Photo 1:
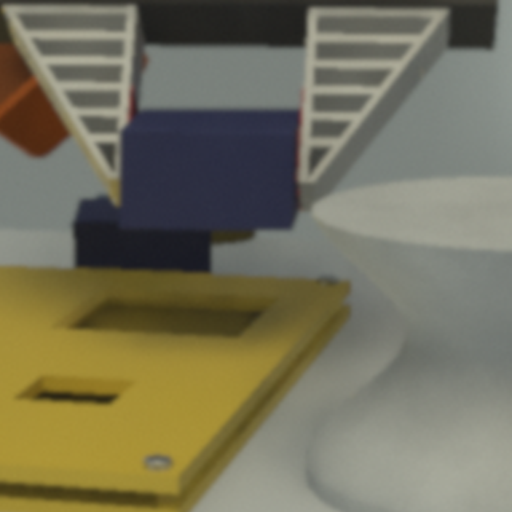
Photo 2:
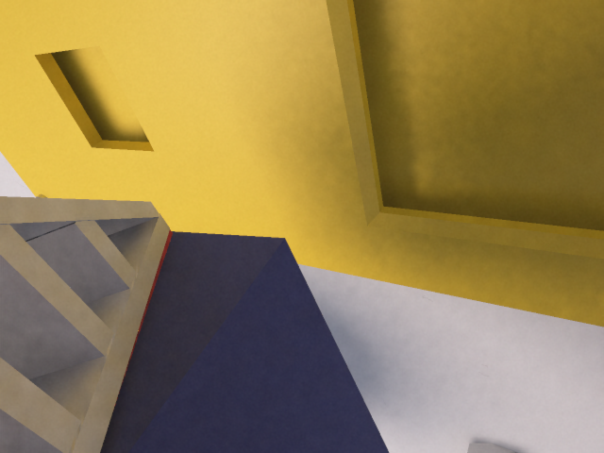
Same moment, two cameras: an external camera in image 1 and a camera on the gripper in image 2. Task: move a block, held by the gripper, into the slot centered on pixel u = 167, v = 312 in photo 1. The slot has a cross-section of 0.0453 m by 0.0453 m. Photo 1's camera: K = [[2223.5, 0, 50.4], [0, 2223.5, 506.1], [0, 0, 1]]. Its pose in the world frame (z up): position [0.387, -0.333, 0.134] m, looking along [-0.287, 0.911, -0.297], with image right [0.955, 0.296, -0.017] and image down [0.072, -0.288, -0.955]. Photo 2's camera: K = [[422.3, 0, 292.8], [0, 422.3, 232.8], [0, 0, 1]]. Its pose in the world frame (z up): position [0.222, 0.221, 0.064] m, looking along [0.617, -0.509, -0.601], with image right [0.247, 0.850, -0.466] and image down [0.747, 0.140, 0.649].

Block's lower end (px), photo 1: [213, 215]
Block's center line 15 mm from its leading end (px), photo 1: [214, 152]
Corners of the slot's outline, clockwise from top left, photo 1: [58, 326], [107, 291], [271, 298], [233, 335]
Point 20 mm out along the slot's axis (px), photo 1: [167, 236]
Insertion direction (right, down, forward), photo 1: [0.02, 0.95, 0.30]
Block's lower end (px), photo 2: [223, 338]
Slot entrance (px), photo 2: [538, 92]
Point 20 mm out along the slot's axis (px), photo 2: [510, 195]
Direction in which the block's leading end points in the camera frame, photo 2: [0.47, -0.65, 0.60]
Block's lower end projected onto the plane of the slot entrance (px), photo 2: [321, 200]
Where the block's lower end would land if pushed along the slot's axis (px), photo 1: [213, 344]

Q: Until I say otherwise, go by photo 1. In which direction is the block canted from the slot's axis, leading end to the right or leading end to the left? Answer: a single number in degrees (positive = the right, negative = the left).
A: 0

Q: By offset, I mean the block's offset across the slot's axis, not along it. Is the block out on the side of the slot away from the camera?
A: No

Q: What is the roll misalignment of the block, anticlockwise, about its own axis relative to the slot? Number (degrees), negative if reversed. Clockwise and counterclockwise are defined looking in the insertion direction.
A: 8
